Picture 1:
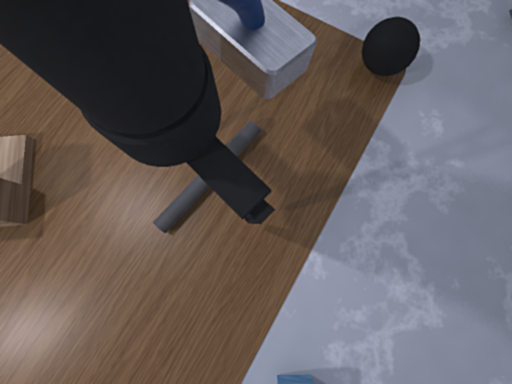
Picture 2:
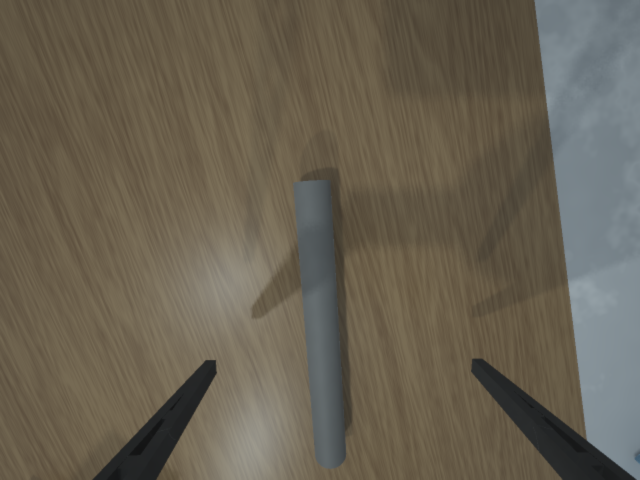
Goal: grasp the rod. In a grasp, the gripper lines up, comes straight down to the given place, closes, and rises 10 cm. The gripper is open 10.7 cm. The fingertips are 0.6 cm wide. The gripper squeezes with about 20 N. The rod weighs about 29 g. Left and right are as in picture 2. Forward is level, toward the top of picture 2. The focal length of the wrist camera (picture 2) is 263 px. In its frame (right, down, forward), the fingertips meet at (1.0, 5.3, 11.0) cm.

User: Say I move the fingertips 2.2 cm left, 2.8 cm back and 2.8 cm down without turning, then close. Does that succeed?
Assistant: Yes

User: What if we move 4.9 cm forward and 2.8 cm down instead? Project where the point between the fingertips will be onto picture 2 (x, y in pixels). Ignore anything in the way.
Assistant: (340, 239)

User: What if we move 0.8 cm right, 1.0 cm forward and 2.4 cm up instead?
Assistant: (377, 385)
